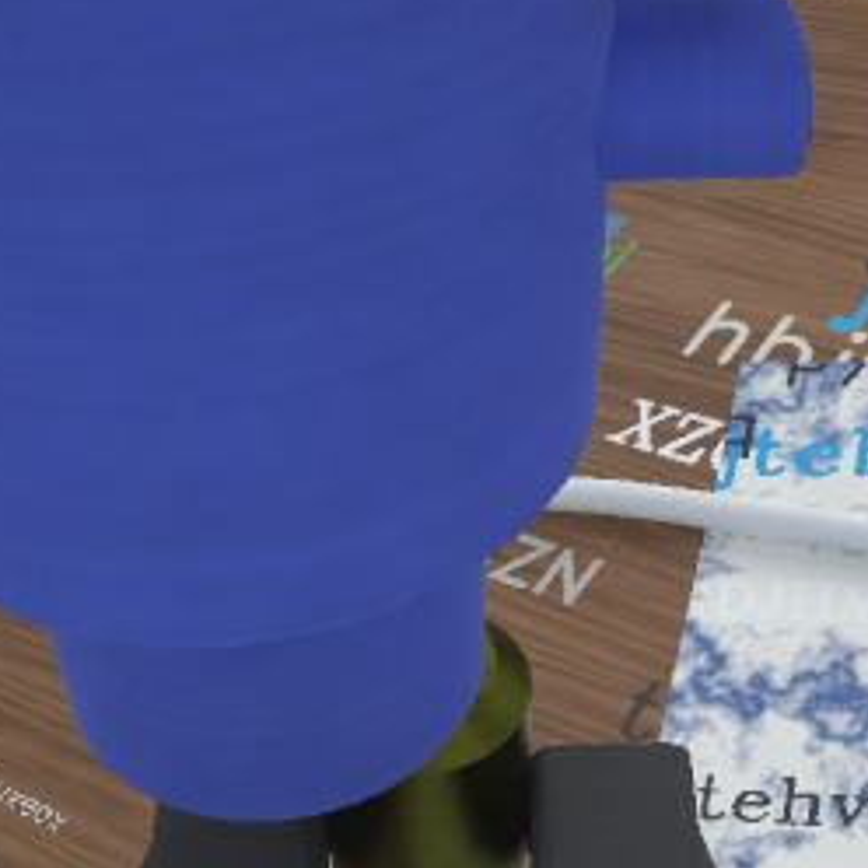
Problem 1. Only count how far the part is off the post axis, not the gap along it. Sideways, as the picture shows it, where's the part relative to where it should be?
Too far left
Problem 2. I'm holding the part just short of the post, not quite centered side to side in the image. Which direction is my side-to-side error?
Leftward.
